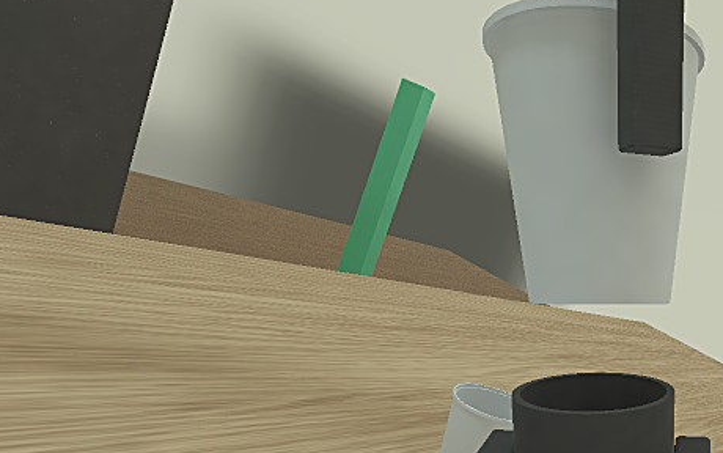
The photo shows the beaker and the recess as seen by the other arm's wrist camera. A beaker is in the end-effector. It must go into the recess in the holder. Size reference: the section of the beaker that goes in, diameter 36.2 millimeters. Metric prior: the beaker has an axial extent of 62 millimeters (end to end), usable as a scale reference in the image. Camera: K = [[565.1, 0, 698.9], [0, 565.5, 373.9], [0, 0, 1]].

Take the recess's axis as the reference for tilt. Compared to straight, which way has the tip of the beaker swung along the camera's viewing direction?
Toward the camera
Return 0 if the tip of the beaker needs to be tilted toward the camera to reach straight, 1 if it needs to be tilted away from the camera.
1
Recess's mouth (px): (595, 390)
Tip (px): (601, 302)
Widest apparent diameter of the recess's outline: 147 px
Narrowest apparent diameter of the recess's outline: 37 px
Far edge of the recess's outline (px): (595, 373)
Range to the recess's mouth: 15.5 cm
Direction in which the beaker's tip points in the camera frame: [-0.01, 0.99, 0.14]
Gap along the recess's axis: 23.5 mm
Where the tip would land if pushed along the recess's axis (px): (602, 389)
